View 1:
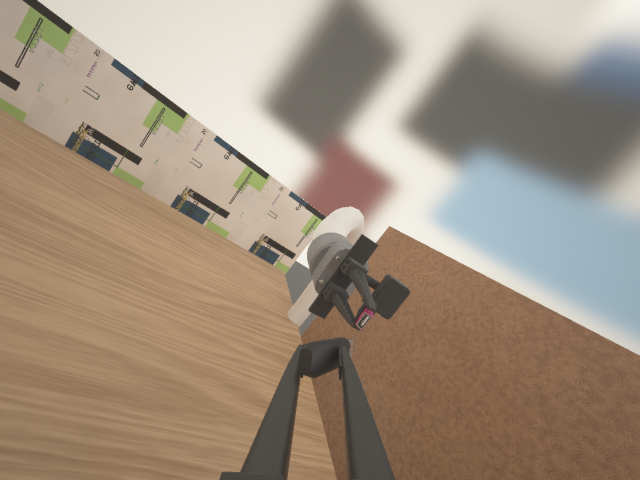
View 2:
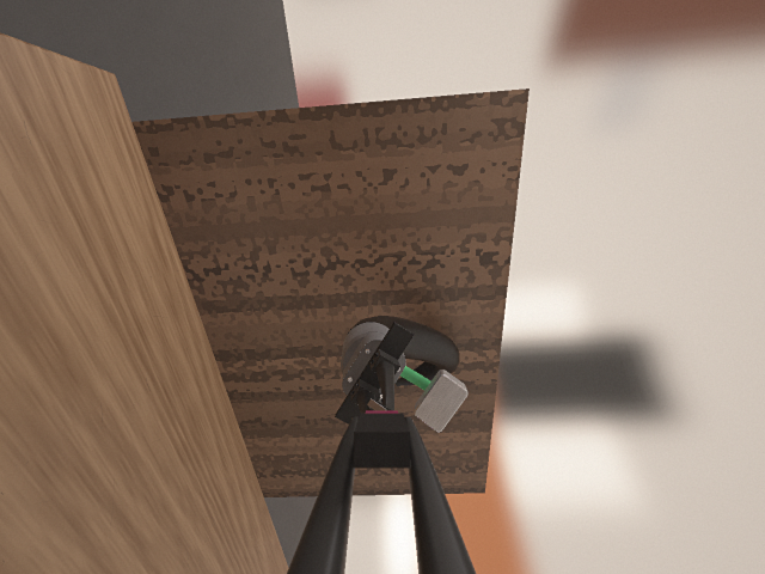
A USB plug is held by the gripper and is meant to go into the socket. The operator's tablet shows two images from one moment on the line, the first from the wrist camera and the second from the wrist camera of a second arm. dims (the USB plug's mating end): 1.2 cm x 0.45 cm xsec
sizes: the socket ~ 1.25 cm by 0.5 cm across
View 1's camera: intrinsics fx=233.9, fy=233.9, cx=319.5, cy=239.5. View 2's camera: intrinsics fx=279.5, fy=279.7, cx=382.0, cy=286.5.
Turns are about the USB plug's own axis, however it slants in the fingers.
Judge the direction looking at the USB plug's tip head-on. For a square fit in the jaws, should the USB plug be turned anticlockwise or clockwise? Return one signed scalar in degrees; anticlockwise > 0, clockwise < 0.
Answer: -6.8
